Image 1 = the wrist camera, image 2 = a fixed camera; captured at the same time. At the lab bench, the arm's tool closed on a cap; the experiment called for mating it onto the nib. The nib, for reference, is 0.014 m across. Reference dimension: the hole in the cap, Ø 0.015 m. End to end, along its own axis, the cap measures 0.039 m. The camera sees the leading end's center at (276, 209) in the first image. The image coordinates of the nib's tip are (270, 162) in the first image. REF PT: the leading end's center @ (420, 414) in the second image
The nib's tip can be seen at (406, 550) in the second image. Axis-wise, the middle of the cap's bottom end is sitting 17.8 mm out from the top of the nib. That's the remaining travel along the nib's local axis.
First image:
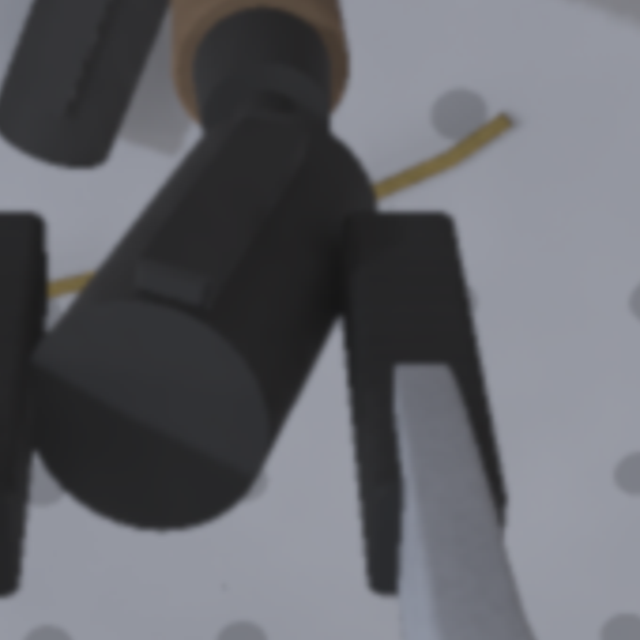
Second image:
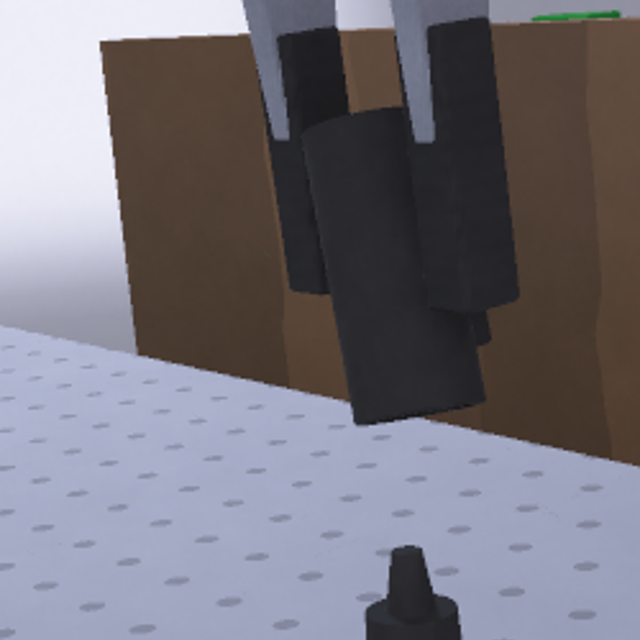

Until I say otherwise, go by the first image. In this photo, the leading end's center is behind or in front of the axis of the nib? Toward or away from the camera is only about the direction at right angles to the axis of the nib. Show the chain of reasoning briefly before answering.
The first image: leading end at (276, 209), nib at (270, 162)
The second image: leading end at (420, 414), nib at (406, 550)
Let g be the gap along the axis, d the offset away from the first image's camera, and s the offset to the right in the first image
s ≈ 0.2 mm
In the first image it looks 4.0 mm out along the axis: 0.44 g + 0.9 d = 4.0
In the second image it looks 17.8 mm out along the axis: 0.95 g - 0.2 d - 0.23 s = 17.8
Solving: g = 17.9 mm, d = -4.3 mm
Final answer: in front

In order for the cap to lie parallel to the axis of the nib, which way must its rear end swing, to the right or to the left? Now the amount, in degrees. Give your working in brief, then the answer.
Leading end at (276, 209)
30 mm back along its center line: (179, 362)
If it were straight, that would be at (294, 399)
The difference has a component of 111.2 px to the left
At about 13.74 px/mm, that's 111.2 / 13.74 = 8.1 mm
Its rear end leans asin(8.1 / 30) = 16° that way, so its leading end points to the right
Final answer: 16° right

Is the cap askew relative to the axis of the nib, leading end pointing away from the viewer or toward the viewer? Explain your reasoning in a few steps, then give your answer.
Leading end at (276, 209)
30 mm back along its center line: (179, 362)
If it were straight, that would be at (294, 399)
The difference has a component of 38.0 px toward the viewer
At about 11.72 px/mm, that's 38.0 / 11.72 = 3.2 mm
Its rear end leans asin(3.2 / 30) = 6° that way, so its leading end points away from the viewer
Final answer: away
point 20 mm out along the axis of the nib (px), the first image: (279, 267)
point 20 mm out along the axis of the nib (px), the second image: (394, 405)
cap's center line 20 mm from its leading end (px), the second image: (393, 265)
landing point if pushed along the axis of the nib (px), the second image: (430, 542)
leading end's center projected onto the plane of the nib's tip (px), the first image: (268, 120)
